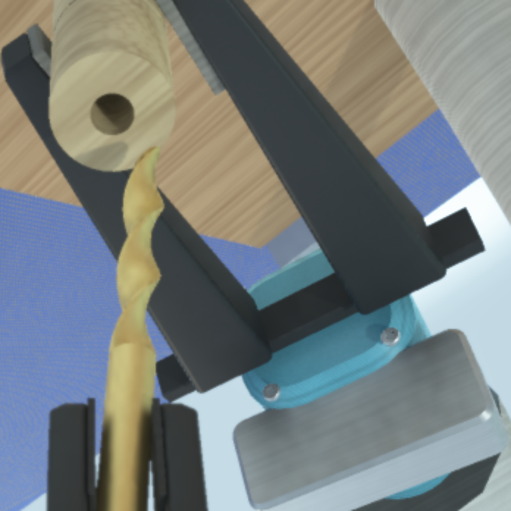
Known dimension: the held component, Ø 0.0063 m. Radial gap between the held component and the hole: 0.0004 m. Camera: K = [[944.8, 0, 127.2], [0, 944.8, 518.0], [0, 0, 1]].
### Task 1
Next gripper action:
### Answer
Swing the held component's back end 5° right and 3° towards the camera, pivoting on its leading end. Move the held component 5 mm left and 5 mm towards the camera. Then guide it straight in.
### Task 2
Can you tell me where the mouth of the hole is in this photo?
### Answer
[112, 114]
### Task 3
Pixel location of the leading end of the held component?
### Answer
[146, 161]
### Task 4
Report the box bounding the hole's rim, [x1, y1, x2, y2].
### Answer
[90, 93, 134, 135]
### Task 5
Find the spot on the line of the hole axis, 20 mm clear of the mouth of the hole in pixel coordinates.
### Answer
[114, 188]
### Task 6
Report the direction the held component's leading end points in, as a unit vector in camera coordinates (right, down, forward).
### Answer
[0.06, -0.82, 0.57]
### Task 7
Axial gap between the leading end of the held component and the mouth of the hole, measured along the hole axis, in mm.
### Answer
6 mm
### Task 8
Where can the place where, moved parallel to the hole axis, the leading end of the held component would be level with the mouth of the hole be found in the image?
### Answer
[145, 141]
